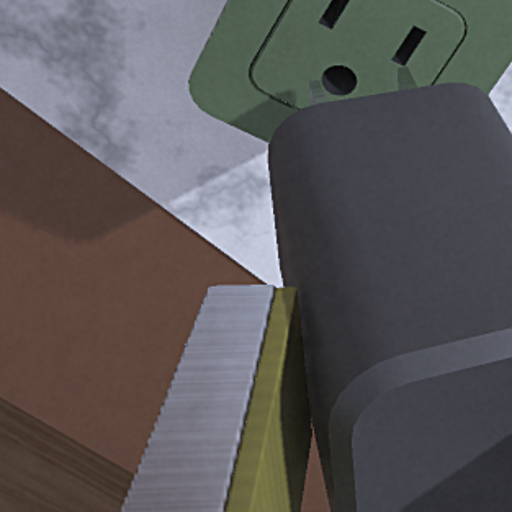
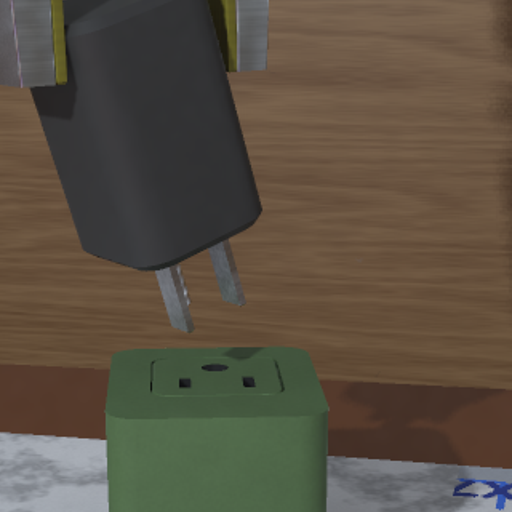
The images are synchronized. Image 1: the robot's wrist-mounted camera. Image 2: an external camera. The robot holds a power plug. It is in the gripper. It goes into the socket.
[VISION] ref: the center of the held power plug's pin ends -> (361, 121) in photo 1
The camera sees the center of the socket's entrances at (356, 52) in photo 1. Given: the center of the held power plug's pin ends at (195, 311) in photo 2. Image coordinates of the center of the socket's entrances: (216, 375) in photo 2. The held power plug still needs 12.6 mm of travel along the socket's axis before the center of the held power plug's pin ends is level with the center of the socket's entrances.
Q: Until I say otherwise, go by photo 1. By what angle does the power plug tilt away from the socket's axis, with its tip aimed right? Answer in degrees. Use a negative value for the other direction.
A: -17
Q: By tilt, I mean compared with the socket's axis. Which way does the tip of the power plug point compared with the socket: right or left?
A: Left
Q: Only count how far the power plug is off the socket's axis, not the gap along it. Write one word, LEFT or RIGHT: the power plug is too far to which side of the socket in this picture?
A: RIGHT
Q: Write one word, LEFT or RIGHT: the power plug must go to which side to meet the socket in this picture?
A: LEFT
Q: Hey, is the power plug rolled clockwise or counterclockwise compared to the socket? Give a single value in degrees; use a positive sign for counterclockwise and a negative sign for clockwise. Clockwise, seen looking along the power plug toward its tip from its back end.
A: +31
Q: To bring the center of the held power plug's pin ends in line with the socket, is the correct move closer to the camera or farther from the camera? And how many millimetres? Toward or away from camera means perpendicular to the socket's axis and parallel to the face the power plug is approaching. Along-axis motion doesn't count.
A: closer, 4.2 mm
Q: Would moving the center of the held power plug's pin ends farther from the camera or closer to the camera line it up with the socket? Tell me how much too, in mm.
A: closer, 4.2 mm
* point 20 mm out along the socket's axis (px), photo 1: (341, 121)
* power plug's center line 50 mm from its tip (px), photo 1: (456, 367)
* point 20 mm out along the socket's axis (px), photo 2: (215, 278)
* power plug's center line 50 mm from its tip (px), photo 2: (123, 69)
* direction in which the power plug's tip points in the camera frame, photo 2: [0.25, 0.85, 0.47]
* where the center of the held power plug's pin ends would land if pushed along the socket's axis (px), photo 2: (196, 371)
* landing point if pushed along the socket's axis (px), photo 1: (369, 78)
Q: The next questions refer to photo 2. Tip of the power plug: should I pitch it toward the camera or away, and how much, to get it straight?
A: Toward, 9°
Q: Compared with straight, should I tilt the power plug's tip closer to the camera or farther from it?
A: Closer to the camera.
